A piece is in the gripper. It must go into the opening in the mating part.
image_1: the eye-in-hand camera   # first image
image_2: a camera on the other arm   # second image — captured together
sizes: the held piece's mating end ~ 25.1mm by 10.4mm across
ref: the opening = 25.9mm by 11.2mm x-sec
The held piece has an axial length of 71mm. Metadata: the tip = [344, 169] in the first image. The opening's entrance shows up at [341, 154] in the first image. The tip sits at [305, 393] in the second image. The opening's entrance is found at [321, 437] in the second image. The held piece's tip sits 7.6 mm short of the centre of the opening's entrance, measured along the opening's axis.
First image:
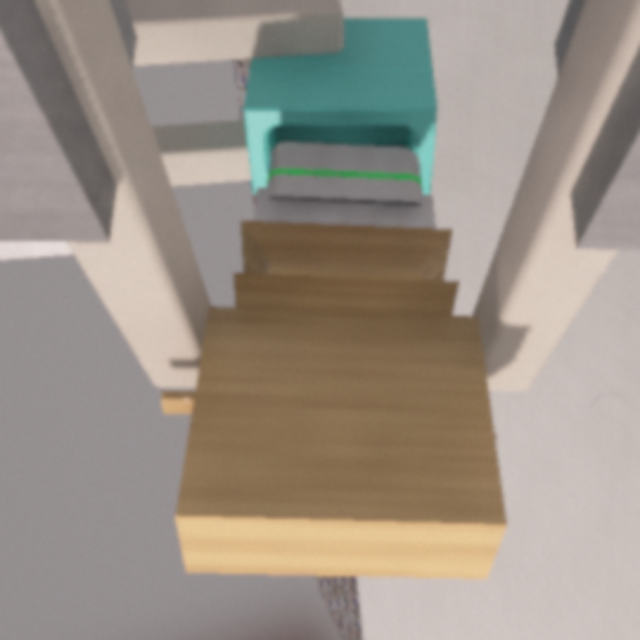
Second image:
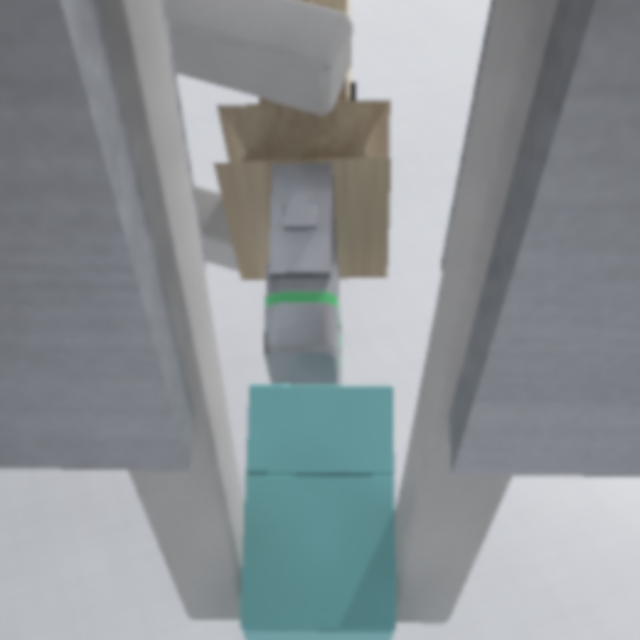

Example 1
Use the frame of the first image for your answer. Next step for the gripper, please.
Roll the piece 3° counterclockwise, as seen from its rear end. Move the piece 1 mm left and 2 mm away from the camera. Then slide it straight in.
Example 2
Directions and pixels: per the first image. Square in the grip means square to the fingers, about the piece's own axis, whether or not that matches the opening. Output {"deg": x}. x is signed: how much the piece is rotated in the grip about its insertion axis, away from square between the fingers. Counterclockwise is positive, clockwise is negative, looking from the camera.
{"deg": -2}
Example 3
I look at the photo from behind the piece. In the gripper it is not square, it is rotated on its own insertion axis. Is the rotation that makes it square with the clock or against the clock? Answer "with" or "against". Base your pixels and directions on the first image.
against
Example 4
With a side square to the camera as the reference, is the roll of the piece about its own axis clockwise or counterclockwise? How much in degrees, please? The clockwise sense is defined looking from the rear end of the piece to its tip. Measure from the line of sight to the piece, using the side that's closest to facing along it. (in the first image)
Clockwise, 2°
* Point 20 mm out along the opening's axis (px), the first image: [339, 227]
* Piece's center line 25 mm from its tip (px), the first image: [343, 270]
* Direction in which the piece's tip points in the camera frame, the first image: [0.00, -0.74, 0.67]
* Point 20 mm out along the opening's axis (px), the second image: [322, 317]
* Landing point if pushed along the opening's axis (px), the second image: [304, 439]
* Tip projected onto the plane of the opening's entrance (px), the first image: [344, 143]
